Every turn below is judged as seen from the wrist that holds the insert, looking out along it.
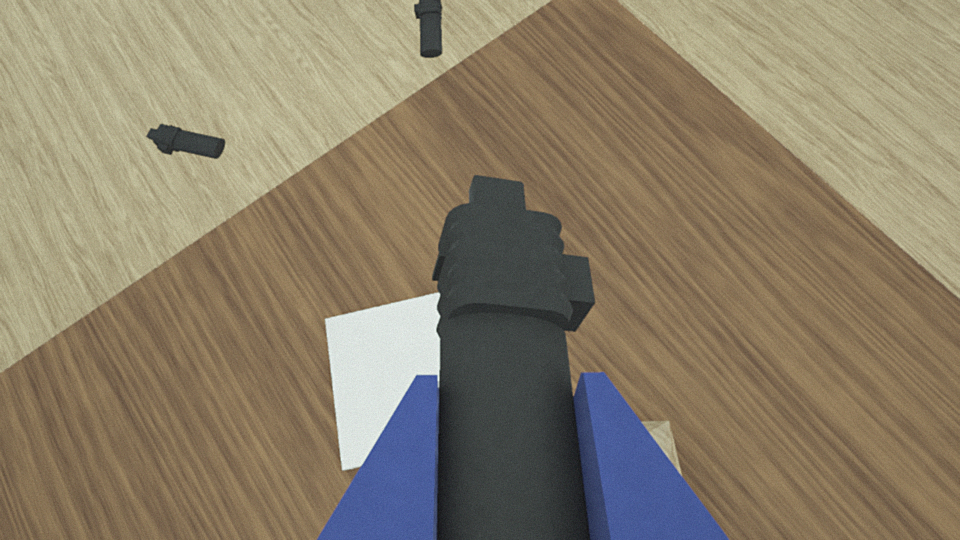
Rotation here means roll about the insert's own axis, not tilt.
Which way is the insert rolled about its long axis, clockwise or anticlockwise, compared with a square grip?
Clockwise
